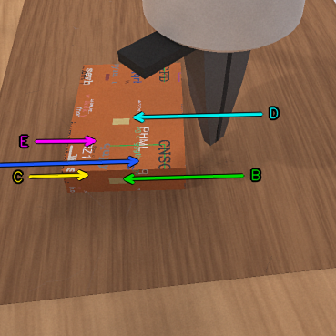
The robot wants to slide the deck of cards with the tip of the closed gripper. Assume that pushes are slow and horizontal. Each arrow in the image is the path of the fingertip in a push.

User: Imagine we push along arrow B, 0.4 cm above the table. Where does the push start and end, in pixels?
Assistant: From [242, 175] to [125, 179]

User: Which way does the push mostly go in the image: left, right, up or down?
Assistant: left

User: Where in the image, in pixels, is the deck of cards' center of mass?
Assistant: [129, 121]

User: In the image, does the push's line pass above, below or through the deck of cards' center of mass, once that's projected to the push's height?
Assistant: Below it

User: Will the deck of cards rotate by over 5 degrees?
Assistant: Yes
